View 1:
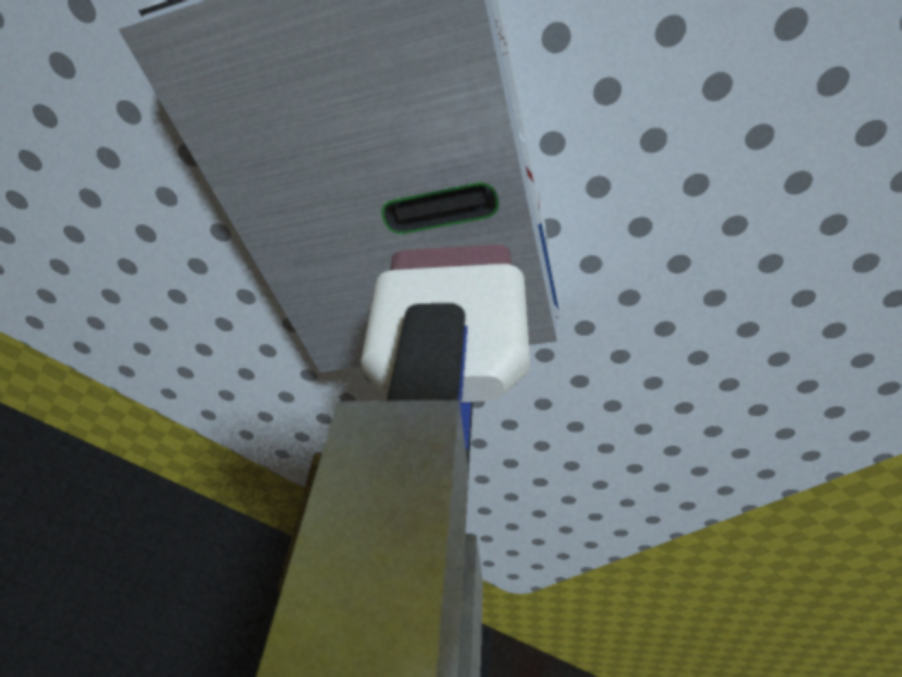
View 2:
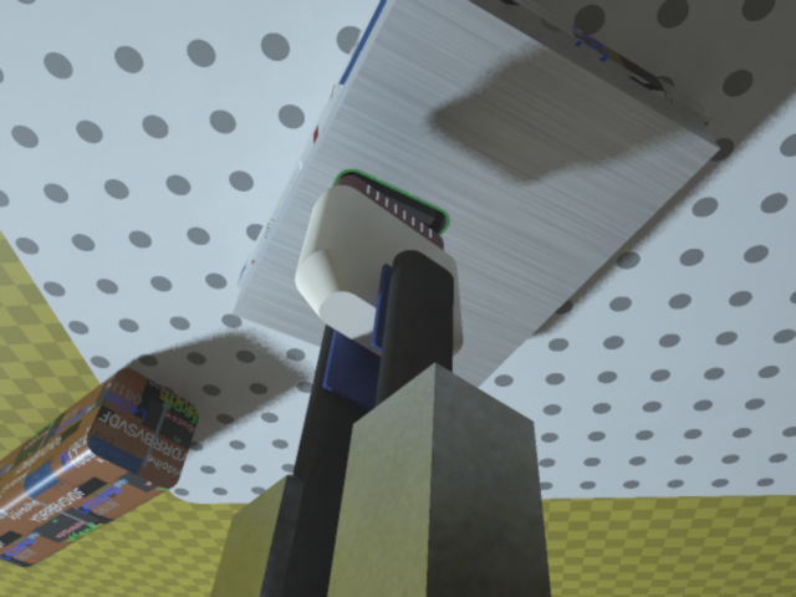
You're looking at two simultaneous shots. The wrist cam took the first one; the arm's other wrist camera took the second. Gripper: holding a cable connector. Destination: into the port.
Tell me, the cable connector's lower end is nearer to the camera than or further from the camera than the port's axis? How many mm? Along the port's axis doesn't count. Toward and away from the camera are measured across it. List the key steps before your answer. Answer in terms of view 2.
View 2: leading end at x=388, y=219, port at x=392, y=205
View 1: leading end at x=451, y=259, port at x=439, y=209
Let g be the gap along the axis, d the offset away from view 2's camera, and s the offset to the right in view 2
s ≈ -0.5 mm
In view 2 it looks 3.0 mm out along the axis: 0.58 g + 0.81 d = 3.0
In view 1 it looks 10.5 mm out along the axis: 0.51 g - 0.52 d + 0.68 s = 10.5
Solving: g = 14.5 mm, d = -6.7 mm
Answer: 6.7 mm nearer
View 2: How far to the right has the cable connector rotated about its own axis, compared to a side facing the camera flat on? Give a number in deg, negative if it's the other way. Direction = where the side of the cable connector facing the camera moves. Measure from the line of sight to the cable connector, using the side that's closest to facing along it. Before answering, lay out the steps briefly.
Across its leading end, its midline runs from x=336, y=182 to x=438, y=253
Square to the camera, that would run from x=324, y=214 to x=453, y=224
So it's rolled about 34° to the right
Answer: 34
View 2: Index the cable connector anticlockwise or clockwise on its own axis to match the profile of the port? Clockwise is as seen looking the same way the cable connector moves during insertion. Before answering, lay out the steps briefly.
Across its leading end, its midline runs from x=336, y=182 to x=438, y=253
Matched to the port, that would run from x=330, y=191 to x=444, y=246
So it's rolled about 10° clockwise
Answer: Anticlockwise
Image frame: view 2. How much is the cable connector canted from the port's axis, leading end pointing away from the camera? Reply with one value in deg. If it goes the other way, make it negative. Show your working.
Leading end at x=388, y=219
10 mm back along its center line: x=387, y=244
If it were straight, that would be at x=386, y=248
The difference has a component of 4.4 px nearer to the camera
At about 3.79 px/mm, that's 4.4 / 3.79 = 1.2 mm
Its tail end leans asin(1.2 / 10) = 7° that way, so its leading end points further from the camera
Answer: 7
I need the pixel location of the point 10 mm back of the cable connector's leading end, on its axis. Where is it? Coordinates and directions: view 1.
x=449, y=288
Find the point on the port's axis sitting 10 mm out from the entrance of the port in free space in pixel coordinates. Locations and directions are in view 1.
x=433, y=230
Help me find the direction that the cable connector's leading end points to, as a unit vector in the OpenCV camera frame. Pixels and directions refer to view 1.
[0.04, -0.74, 0.67]
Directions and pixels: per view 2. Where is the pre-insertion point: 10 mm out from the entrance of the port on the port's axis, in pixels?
x=390, y=231
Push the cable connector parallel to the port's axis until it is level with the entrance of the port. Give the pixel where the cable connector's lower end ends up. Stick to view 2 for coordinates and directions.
x=392, y=181
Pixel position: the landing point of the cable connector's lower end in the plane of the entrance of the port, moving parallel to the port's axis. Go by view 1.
x=457, y=227
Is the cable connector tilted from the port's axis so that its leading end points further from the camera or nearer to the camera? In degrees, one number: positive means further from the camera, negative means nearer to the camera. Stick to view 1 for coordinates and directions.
-4
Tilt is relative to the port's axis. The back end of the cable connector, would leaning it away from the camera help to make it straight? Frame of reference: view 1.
No
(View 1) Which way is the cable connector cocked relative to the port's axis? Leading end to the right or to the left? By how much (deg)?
5° left
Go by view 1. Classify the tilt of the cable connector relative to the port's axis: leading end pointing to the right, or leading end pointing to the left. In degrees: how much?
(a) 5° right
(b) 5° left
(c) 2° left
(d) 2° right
b
